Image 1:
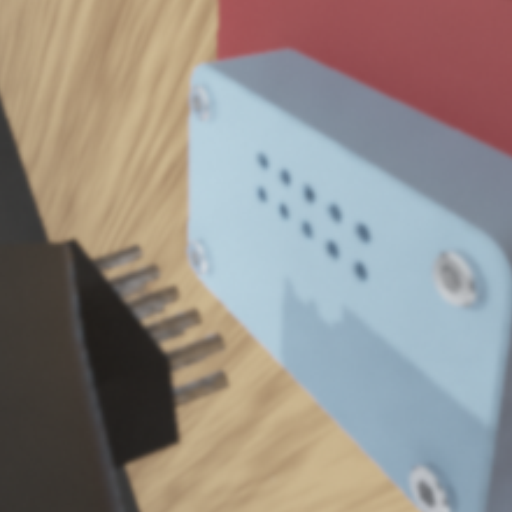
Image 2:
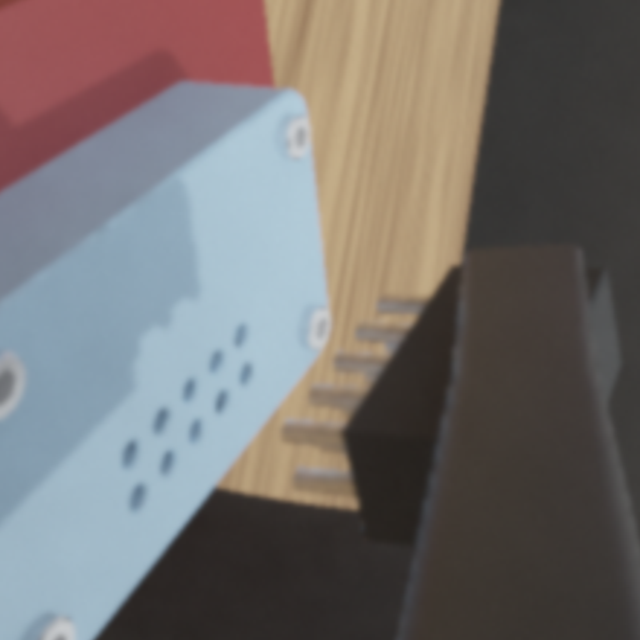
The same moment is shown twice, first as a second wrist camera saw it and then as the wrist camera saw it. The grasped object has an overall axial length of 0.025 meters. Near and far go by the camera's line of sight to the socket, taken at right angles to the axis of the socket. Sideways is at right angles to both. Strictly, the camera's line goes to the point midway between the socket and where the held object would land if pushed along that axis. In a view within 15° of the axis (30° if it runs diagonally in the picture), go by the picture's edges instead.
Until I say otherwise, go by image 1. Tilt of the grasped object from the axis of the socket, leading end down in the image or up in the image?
up

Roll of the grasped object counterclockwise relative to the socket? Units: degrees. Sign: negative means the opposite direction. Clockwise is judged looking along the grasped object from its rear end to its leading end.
+1

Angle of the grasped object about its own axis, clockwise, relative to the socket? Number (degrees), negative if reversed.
-1

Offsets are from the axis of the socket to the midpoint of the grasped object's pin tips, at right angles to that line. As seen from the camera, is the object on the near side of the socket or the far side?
far

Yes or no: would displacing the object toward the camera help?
Yes

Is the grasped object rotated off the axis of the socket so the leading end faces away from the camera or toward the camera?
toward

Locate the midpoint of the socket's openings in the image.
[307, 212]

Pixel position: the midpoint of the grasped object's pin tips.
[178, 309]

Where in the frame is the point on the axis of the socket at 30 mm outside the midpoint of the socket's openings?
[89, 264]

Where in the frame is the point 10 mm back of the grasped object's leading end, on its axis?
[103, 337]

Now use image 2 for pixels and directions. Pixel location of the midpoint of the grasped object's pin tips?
[342, 384]

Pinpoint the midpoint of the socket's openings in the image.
[193, 410]

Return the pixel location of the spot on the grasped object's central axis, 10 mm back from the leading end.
[435, 390]

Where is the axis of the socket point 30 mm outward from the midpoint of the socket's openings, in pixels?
[456, 457]

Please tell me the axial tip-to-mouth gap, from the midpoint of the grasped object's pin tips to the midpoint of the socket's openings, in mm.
19 mm

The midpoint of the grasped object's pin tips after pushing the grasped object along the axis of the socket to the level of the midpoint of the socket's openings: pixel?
[173, 357]

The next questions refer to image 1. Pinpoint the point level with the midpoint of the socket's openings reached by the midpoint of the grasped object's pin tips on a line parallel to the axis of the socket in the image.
[313, 274]
